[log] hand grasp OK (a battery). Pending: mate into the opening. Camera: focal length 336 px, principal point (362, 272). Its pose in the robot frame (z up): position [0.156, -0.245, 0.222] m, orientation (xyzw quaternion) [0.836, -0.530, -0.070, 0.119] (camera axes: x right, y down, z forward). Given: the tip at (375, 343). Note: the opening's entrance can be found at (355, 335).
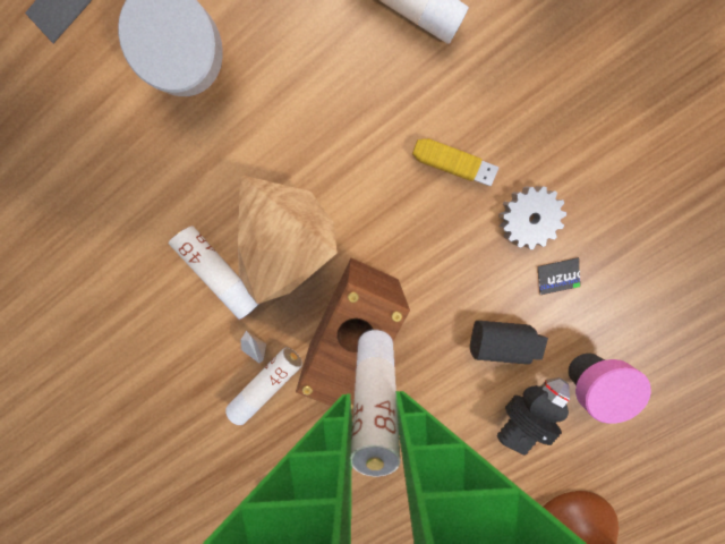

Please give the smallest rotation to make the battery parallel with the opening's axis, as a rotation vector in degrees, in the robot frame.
[-3, 12, 0]
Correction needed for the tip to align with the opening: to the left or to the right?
left
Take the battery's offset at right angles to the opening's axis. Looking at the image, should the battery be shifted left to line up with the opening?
Yes
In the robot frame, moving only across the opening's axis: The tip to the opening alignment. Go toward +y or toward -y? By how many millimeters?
10.8 mm +y
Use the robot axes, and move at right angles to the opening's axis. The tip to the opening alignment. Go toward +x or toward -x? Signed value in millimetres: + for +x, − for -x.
-1.8
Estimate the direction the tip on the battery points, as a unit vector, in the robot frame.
[0.21, 0.05, -0.98]
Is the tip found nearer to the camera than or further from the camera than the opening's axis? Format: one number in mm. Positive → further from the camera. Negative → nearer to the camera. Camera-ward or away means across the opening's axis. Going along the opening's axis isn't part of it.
3.4
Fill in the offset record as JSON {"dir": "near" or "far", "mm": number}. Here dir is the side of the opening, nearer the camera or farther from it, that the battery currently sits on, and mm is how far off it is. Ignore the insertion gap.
{"dir": "far", "mm": 3.4}
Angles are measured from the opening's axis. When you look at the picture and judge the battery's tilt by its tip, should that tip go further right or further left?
The tip should go further left.
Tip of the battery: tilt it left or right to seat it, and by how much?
Left by 3°
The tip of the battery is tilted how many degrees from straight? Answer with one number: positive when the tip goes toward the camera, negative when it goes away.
+12°
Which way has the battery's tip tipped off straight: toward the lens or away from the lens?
Toward the lens, by 12°.
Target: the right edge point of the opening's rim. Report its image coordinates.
(374, 334)
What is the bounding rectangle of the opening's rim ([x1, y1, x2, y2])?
[336, 318, 374, 352]
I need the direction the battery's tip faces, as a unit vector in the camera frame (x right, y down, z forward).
[0.04, -0.47, 0.88]
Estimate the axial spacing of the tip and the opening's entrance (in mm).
3.5
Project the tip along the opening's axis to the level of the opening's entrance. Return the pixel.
(375, 340)
